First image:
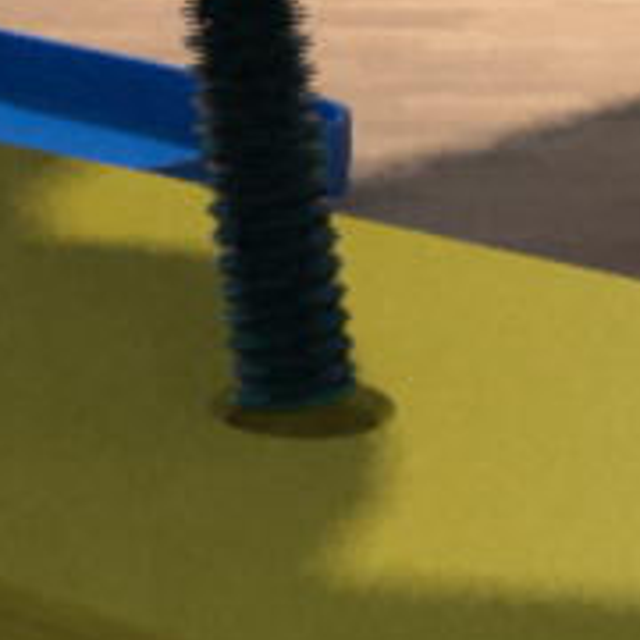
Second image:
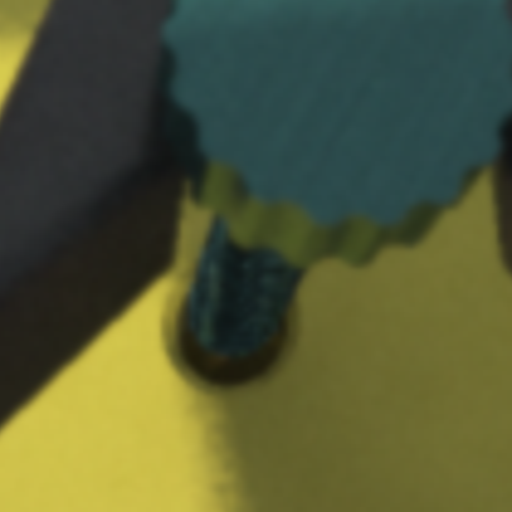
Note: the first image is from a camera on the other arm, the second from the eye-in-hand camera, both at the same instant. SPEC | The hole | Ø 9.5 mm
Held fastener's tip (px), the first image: [297, 397]
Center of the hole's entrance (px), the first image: [302, 406]
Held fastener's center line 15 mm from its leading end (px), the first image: [263, 152]
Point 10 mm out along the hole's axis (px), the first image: [306, 248]
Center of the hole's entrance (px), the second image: [230, 320]
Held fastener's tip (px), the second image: [233, 307]
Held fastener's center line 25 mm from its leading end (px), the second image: [271, 217]
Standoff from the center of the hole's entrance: 0.8 mm
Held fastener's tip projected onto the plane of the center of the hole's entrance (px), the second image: [234, 310]
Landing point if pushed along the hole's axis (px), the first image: [297, 410]
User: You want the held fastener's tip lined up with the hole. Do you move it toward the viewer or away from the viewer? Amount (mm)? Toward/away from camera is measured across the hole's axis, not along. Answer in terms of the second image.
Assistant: Toward, 0.7 mm
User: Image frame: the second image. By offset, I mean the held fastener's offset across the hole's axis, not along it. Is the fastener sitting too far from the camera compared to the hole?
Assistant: Yes
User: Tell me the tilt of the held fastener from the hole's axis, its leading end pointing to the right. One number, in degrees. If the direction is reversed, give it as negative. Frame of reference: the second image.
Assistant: -8
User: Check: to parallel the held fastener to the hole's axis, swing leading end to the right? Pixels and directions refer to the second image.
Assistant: Yes
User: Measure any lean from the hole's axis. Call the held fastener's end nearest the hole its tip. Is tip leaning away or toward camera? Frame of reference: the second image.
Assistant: away
